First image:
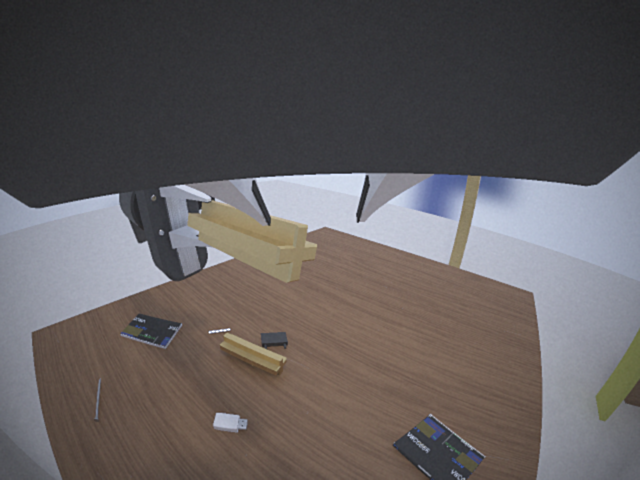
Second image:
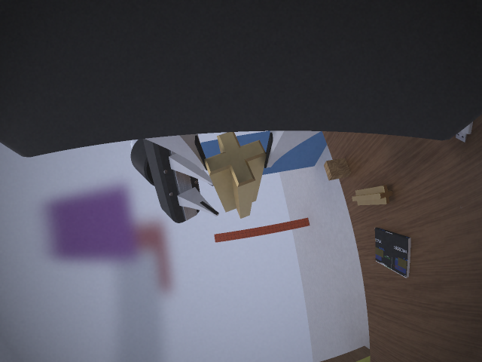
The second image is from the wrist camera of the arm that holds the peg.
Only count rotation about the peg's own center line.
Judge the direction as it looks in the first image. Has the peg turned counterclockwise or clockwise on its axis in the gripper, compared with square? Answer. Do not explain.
clockwise
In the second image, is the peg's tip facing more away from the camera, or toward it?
away
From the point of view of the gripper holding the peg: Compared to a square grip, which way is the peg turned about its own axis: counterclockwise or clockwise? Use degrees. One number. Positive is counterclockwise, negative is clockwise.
19
